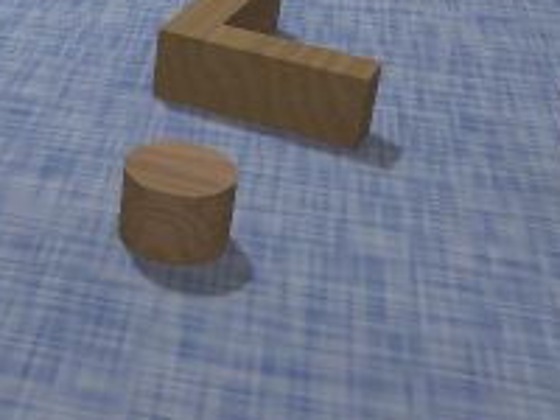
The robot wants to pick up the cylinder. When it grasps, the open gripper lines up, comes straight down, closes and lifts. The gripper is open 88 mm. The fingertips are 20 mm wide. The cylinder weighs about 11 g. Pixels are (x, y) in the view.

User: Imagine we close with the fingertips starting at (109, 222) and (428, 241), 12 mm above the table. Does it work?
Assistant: No.
